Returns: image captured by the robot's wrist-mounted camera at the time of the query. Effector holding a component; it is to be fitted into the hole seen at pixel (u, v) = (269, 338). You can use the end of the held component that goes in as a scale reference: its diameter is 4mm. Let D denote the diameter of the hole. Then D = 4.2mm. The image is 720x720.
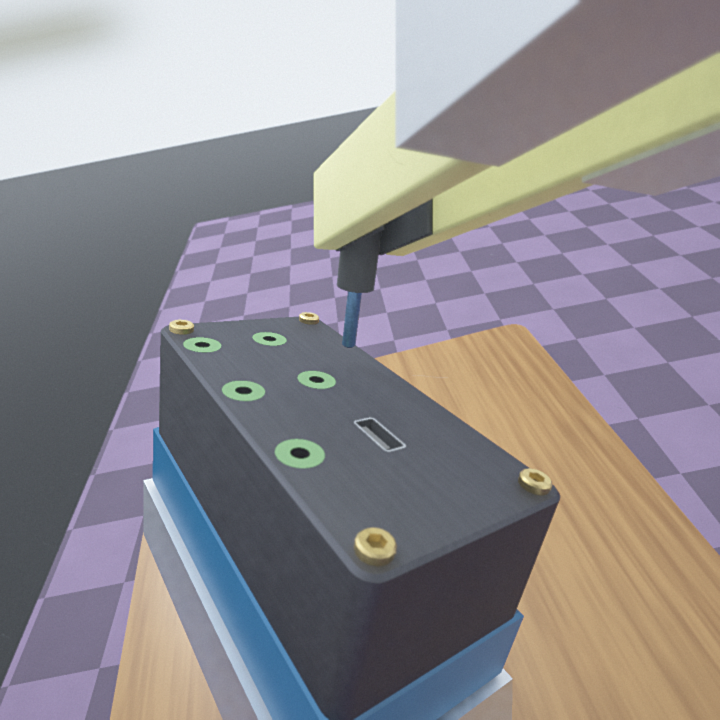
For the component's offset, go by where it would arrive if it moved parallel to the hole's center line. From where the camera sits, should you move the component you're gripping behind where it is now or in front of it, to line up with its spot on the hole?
Behind
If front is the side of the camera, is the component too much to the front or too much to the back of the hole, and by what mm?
Too much to the front, 9.7 mm.
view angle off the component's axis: 65.9°
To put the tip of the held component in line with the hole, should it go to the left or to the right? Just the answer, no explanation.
left
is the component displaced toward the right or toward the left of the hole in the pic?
toward the right
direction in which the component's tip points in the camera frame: [-0.12, 0.90, 0.43]
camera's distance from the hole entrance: 16.3 cm
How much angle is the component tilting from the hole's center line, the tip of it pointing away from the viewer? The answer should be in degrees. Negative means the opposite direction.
1.9
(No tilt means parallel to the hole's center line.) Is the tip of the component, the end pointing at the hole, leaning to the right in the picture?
Yes
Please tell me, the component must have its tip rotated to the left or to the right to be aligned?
To the left.
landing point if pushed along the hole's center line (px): [345, 362]
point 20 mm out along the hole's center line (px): [276, 275]
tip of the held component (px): [348, 346]
